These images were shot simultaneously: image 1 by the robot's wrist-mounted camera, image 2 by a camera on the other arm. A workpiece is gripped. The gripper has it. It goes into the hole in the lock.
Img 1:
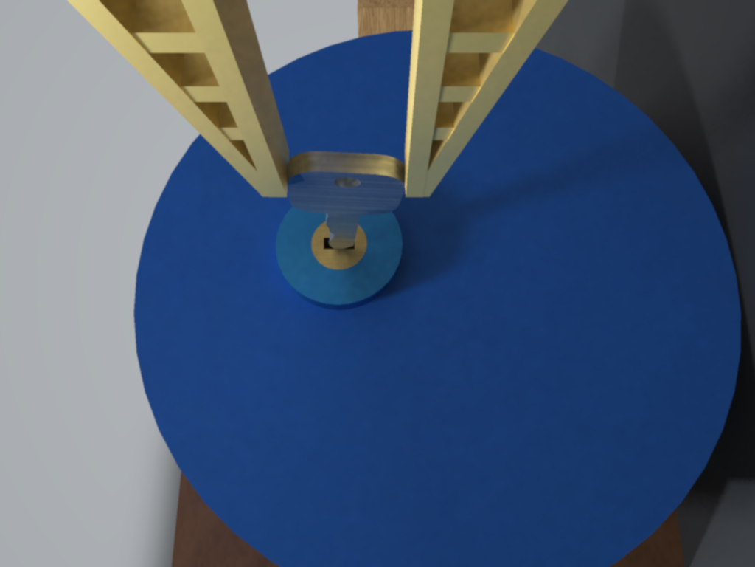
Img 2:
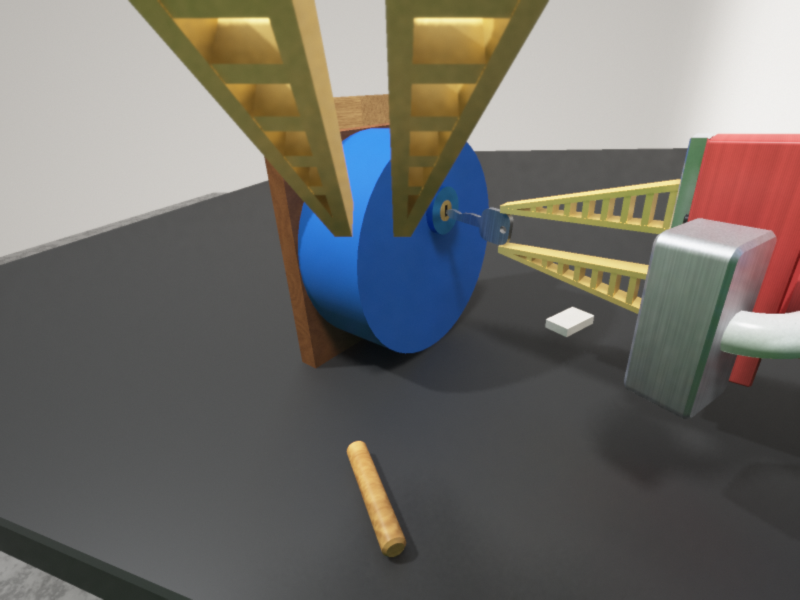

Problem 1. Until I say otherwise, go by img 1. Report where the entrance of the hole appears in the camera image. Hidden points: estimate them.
[339, 243]
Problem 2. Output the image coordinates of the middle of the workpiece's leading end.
[338, 243]
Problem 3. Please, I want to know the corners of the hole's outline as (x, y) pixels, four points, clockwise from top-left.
[323, 237], [354, 237], [354, 249], [323, 249]
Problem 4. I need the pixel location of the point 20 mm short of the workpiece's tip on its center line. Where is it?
[342, 214]
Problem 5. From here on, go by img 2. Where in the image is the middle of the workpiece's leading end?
[447, 211]
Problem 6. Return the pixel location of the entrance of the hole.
[446, 210]
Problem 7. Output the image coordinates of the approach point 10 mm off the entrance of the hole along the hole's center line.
[460, 212]
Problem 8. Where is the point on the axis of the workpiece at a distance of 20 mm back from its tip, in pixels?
[475, 219]
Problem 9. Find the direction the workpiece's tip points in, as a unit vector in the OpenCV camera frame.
[-0.71, -0.37, 0.60]
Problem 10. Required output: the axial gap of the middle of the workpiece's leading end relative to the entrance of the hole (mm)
1.5
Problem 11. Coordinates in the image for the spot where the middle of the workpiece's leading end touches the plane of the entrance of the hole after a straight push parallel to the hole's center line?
[445, 210]
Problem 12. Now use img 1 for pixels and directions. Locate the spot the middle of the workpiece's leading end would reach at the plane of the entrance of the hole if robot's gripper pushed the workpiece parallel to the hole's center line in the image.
[338, 246]
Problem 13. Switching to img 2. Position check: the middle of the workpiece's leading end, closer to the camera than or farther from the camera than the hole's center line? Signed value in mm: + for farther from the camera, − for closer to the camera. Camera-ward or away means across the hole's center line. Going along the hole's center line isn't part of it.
-0.7
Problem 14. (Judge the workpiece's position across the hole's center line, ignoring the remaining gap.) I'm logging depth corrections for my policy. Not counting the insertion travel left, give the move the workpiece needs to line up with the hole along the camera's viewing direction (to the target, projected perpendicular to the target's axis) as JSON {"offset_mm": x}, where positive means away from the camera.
{"offset_mm": 0.7}
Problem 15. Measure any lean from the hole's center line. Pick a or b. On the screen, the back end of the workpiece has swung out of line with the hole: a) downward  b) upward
a
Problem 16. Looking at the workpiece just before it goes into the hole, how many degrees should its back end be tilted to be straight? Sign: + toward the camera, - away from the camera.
-3°
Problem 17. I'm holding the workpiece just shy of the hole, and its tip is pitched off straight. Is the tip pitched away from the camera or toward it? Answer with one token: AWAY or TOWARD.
AWAY
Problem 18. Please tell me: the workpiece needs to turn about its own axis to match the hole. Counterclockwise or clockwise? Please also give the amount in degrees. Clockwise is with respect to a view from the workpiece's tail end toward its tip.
0 degrees
